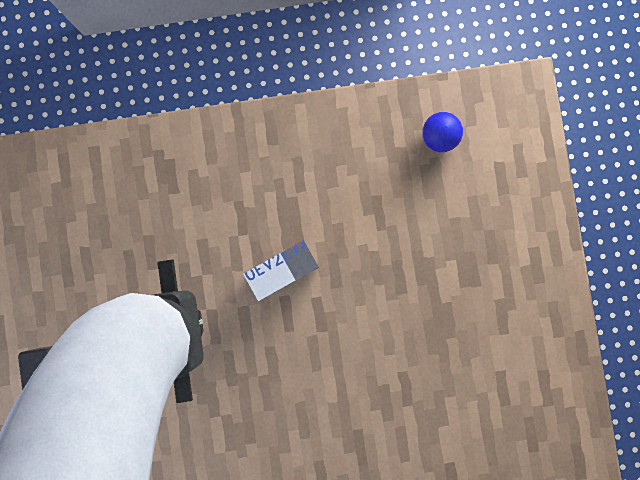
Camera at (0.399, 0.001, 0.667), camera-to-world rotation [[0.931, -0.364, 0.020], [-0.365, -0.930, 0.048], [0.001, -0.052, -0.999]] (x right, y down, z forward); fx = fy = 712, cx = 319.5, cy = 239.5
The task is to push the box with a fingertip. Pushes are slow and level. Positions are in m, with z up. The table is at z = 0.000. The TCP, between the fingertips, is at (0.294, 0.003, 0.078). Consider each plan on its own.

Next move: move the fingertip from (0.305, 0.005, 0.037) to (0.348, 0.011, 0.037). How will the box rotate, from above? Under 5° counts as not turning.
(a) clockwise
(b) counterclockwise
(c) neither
c

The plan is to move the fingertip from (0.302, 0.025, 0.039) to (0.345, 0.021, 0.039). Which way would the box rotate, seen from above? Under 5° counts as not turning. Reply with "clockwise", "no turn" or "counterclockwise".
no turn

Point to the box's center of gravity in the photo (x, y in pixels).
(282, 270)

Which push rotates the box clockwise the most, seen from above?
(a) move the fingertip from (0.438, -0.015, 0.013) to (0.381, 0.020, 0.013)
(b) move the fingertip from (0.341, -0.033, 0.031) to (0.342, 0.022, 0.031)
(b)

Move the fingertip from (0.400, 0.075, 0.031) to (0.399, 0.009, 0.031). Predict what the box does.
It slides, and turns clockwise by about 45° (seen from above).

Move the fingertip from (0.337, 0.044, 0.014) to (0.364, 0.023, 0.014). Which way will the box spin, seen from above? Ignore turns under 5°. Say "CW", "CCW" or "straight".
CCW
